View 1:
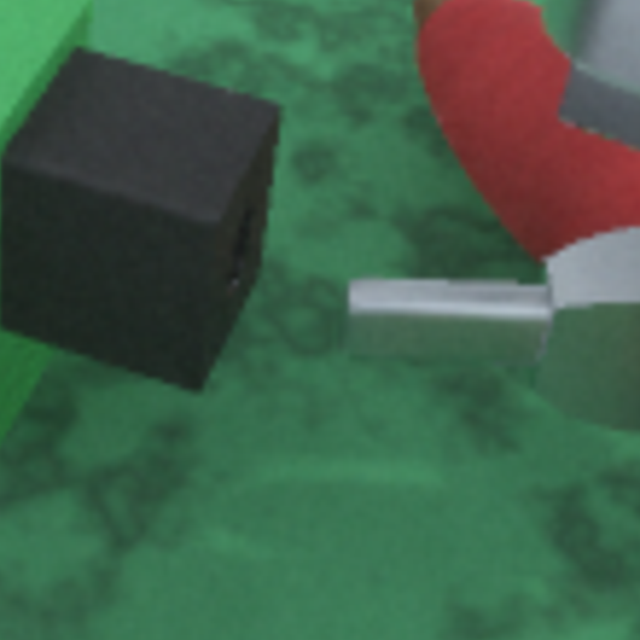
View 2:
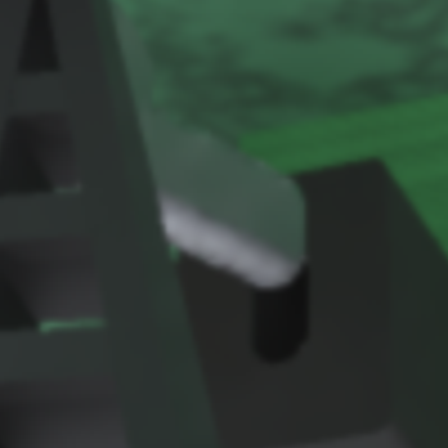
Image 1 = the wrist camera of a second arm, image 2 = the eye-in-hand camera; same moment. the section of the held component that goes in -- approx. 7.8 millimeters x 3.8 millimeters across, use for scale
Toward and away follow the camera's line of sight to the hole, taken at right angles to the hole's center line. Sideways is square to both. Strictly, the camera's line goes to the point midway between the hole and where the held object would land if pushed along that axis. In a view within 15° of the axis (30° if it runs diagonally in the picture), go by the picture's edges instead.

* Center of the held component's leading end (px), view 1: (343, 317)
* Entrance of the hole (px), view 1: (240, 250)
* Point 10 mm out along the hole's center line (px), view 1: (354, 285)
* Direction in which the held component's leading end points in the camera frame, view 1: [-1.00, -0.04, -0.02]
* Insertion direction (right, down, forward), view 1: [-0.93, -0.29, 0.24]
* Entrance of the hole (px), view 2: (279, 305)
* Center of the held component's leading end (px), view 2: (285, 236)
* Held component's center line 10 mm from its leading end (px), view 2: (182, 184)
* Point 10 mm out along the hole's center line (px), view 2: (228, 246)
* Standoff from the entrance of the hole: 10 mm
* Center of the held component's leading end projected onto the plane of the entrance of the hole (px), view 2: (335, 298)
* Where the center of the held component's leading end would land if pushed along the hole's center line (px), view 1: (224, 280)
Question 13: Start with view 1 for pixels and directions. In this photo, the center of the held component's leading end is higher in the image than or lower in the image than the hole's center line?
Lower
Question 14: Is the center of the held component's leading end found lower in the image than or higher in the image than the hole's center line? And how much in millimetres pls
3 mm lower
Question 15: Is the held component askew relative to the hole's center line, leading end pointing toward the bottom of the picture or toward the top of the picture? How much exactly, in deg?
14.6° down
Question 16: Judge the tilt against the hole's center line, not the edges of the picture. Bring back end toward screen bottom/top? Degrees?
Toward screen bottom, 14.6°
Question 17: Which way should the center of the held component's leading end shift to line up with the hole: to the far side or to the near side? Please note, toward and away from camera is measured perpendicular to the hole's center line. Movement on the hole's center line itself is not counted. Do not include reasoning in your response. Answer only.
Far side
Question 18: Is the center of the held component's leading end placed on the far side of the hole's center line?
No
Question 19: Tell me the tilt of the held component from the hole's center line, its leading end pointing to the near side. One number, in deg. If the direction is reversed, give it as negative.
15.2
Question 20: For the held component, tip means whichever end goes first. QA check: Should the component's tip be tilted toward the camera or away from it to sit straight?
The tip should be tilted 15.2° away from the camera.
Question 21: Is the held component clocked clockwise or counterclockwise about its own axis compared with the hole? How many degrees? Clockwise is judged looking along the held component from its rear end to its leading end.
0.7° clockwise
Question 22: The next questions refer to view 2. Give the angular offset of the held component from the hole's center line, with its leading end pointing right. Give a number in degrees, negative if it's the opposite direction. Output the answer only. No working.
16.7
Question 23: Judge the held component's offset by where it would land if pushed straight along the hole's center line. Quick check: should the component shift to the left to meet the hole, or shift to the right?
It should shift to the left.
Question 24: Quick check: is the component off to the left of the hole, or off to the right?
It's off to the right.
